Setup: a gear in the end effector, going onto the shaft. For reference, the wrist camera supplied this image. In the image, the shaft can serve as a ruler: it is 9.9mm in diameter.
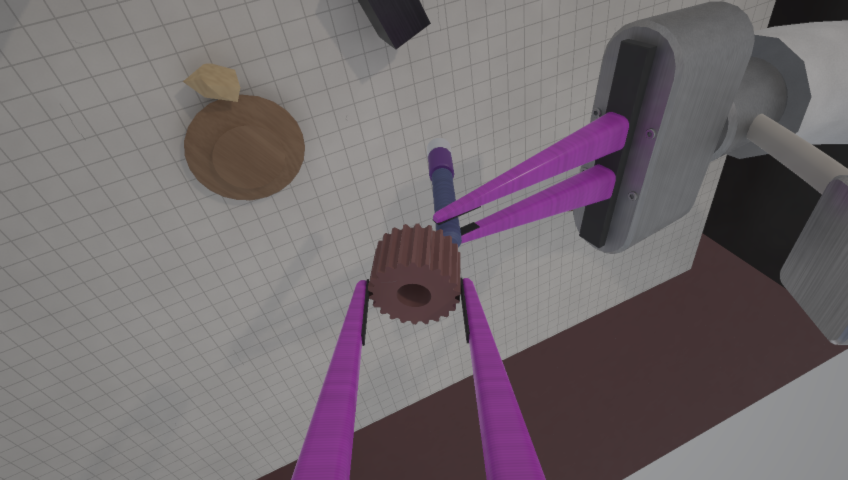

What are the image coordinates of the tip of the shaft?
(449, 244)

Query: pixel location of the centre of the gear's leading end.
(417, 256)

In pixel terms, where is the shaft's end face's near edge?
(449, 237)

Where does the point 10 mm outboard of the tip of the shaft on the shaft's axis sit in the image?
(451, 260)

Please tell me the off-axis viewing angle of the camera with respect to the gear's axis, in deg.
44°

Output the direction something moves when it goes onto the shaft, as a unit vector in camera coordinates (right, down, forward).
[-0.03, -0.61, 0.79]

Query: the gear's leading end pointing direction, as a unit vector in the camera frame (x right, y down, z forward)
[0.06, -0.67, 0.74]

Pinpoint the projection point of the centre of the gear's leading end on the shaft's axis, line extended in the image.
(455, 295)

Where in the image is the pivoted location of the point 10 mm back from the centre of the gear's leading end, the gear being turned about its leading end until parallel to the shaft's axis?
(418, 277)

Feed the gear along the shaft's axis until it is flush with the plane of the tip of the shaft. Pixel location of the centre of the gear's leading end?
(416, 206)

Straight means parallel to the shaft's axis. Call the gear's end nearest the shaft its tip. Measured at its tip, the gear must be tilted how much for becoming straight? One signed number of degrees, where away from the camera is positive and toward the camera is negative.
+4°

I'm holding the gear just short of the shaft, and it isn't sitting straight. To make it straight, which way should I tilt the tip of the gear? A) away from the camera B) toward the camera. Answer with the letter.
A

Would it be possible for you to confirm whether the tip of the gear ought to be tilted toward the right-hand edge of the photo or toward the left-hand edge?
It ought to be tilted toward the left-hand edge.

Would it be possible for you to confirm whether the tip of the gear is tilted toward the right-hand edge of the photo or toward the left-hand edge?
It is tilted toward the right-hand edge.

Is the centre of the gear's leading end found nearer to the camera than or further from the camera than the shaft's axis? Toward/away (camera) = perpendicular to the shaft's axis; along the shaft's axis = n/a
Nearer
